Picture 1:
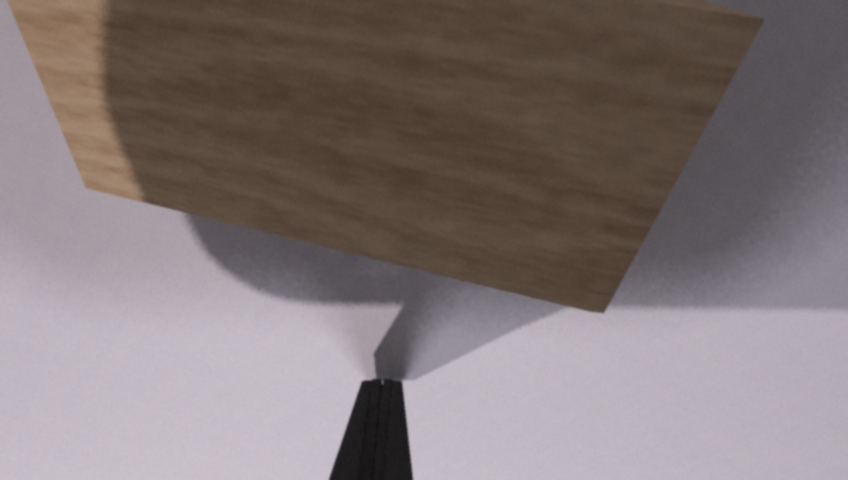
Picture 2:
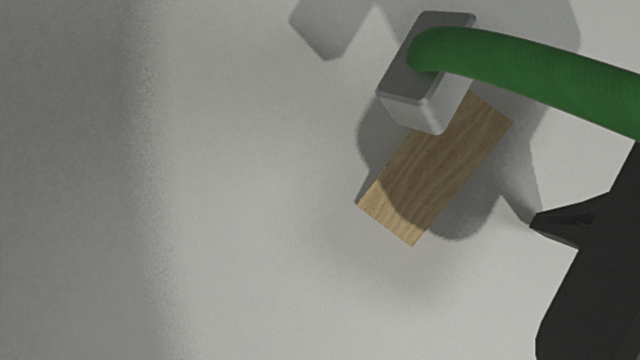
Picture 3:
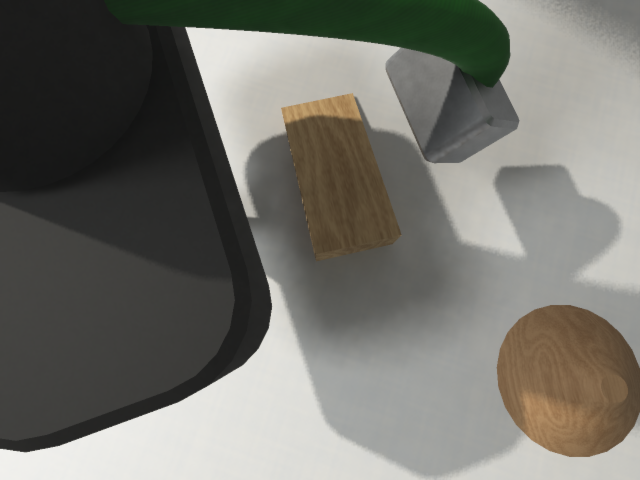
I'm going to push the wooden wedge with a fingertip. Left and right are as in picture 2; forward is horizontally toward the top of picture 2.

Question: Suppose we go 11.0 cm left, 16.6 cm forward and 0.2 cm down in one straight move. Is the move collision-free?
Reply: No.
